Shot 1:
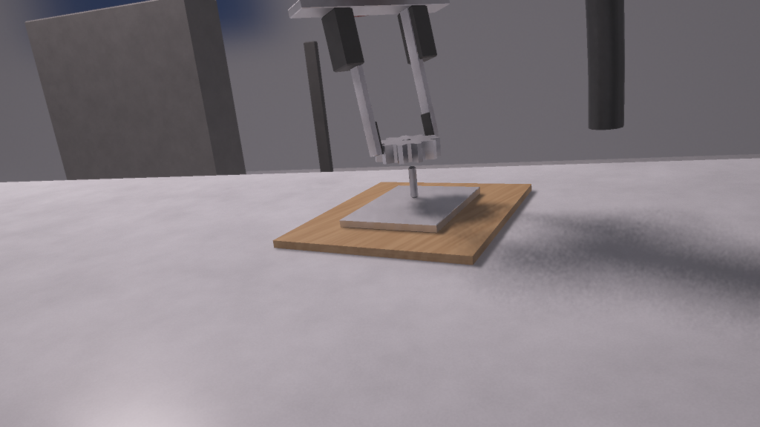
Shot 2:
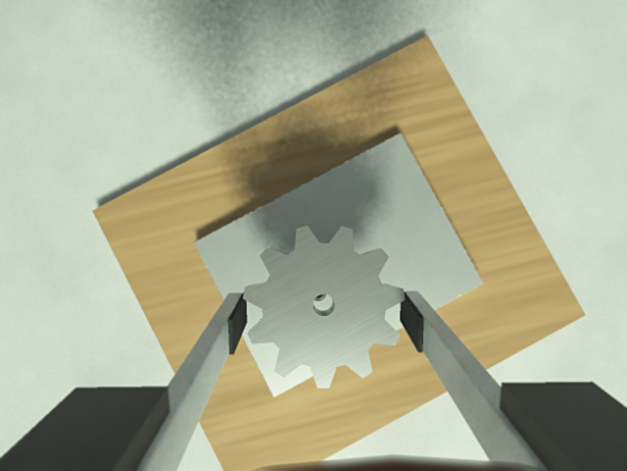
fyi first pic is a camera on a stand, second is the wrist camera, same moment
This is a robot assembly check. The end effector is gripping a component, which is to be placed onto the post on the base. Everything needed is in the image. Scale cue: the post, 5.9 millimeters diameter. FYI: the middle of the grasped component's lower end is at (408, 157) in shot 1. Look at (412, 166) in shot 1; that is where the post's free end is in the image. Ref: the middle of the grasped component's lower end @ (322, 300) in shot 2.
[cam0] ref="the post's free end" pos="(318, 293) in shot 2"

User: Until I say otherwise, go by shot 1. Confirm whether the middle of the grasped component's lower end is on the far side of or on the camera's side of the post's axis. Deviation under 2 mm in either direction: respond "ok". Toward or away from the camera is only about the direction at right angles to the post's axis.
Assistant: ok

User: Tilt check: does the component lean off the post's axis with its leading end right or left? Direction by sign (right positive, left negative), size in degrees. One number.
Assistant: 0.0

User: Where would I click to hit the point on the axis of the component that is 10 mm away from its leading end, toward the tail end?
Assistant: (407, 144)

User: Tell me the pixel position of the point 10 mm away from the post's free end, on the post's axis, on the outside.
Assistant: (410, 153)

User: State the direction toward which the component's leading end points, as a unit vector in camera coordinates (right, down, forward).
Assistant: [0.10, 0.96, 0.28]

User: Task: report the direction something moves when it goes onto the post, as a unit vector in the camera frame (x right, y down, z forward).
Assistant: [0.10, 0.96, 0.28]

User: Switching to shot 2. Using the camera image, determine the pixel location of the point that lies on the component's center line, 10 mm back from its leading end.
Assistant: (323, 303)

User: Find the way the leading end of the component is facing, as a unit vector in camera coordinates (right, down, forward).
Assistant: [0.00, 0.06, 1.00]

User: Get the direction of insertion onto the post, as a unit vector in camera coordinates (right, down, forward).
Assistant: [0.00, 0.06, 1.00]

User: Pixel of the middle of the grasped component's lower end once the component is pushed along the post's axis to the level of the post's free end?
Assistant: (322, 298)

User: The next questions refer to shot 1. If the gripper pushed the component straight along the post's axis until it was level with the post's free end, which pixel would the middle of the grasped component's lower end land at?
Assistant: (408, 166)

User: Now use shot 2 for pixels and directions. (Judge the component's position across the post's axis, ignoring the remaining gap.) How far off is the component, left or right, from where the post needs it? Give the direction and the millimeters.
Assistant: 1 mm right
